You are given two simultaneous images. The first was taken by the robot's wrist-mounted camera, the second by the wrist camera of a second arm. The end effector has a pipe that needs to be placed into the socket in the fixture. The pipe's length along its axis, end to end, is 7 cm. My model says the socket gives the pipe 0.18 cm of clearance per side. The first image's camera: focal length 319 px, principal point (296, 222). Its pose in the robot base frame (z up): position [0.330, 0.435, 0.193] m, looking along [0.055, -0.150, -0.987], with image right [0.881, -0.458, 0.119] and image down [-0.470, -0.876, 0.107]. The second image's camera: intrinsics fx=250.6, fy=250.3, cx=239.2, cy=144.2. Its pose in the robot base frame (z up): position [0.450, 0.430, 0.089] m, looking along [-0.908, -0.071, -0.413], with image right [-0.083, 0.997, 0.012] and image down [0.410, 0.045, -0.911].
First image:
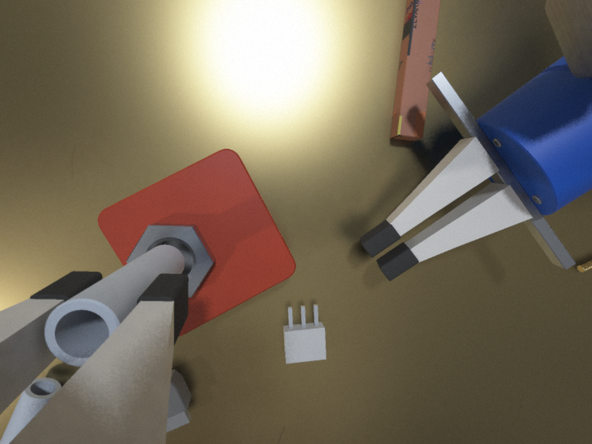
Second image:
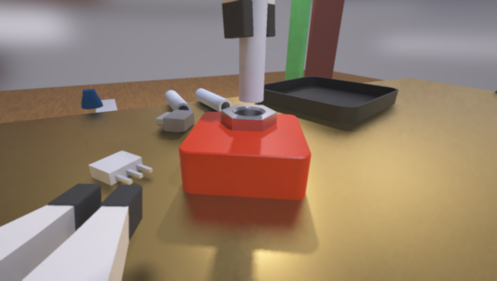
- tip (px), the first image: (165, 263)
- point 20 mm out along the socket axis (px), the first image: (157, 273)

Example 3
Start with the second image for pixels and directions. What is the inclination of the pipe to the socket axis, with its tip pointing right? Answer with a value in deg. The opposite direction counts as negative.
0
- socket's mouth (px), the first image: (170, 262)
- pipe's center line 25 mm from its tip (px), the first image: (146, 279)

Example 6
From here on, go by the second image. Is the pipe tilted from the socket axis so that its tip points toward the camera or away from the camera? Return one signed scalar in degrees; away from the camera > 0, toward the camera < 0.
0
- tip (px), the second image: (251, 99)

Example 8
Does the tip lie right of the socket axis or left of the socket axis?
right

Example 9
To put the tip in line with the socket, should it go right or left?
left
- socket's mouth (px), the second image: (248, 111)
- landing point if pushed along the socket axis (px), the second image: (250, 111)
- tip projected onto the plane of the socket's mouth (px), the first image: (170, 259)
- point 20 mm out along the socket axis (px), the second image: (249, 82)
